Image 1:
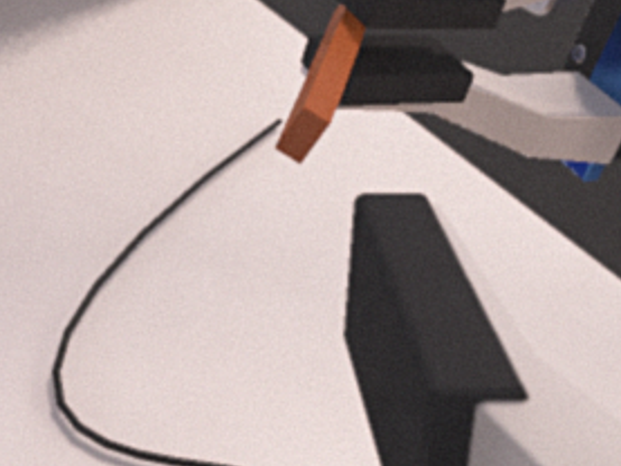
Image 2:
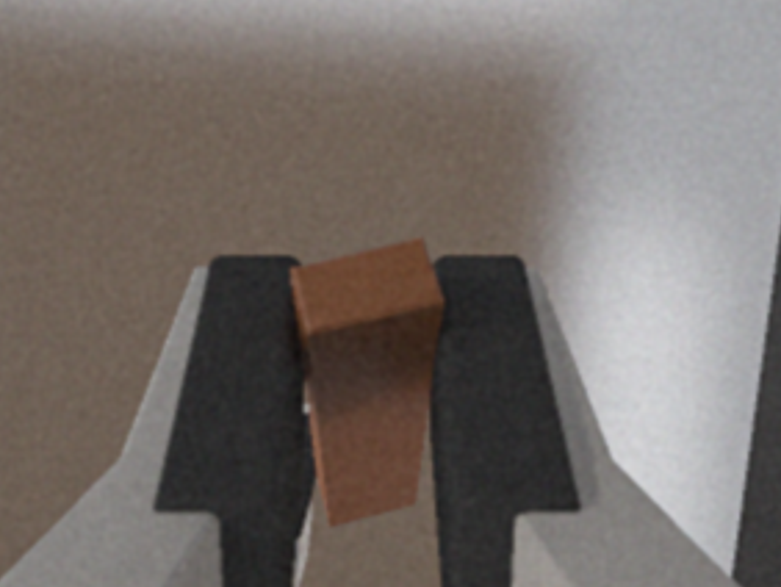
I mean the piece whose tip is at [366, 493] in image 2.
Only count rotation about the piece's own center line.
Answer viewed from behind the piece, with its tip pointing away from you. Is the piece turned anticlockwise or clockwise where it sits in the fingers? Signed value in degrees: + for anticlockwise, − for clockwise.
15
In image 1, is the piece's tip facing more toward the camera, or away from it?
toward
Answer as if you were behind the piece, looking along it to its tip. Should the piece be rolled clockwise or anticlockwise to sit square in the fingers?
clockwise
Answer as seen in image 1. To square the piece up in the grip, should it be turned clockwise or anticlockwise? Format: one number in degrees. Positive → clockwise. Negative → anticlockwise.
-15
